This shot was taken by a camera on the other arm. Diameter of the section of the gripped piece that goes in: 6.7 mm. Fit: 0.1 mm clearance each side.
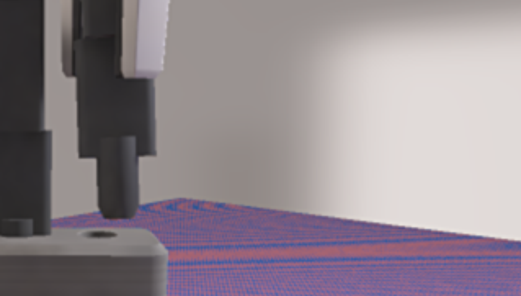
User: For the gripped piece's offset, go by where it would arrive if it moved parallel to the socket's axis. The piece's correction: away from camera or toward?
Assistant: Away from the camera.
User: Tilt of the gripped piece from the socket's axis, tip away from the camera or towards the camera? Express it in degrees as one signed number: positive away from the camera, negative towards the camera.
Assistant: -7
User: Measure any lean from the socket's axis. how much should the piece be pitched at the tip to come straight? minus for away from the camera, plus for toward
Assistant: -7°
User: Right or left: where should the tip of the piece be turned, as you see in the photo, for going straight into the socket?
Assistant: left
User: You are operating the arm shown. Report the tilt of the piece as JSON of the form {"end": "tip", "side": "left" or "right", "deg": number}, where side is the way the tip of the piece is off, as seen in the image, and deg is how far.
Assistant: {"end": "tip", "side": "right", "deg": 3}
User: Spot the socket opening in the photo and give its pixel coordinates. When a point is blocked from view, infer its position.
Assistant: [97, 234]
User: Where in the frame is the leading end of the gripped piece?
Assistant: [118, 218]
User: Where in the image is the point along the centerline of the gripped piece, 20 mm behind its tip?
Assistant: [115, 91]
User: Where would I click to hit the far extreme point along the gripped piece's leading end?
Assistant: [118, 217]
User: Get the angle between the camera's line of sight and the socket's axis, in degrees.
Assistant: 79
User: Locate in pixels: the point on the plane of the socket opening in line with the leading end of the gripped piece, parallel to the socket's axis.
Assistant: [118, 249]
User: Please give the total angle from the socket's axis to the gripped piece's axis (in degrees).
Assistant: 7
